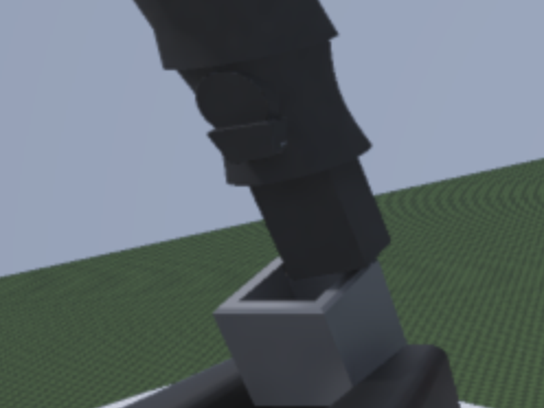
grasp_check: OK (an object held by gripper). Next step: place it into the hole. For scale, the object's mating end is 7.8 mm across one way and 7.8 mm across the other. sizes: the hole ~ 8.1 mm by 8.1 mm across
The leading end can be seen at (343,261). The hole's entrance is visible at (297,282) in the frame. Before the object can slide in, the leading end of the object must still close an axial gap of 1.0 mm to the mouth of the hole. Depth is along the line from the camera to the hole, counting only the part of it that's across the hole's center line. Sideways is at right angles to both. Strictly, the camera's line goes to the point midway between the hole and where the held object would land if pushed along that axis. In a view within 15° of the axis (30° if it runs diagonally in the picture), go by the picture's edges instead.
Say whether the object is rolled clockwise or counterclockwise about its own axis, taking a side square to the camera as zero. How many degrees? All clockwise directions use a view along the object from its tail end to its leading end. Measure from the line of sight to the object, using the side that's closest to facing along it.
26° clockwise
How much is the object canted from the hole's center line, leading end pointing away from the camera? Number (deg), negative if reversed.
-9
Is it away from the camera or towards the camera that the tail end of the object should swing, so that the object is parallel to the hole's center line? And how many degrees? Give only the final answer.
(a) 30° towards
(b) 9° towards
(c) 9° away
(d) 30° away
b
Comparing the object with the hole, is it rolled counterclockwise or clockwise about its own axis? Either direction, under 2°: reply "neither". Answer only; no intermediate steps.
counterclockwise
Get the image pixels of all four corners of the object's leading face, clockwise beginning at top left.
(291,281), (320,254), (392,242), (367,268)
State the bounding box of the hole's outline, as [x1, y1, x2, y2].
[236, 263, 354, 302]
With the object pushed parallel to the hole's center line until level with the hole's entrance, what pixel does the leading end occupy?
(346,269)
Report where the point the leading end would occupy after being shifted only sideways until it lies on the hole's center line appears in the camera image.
(294,274)
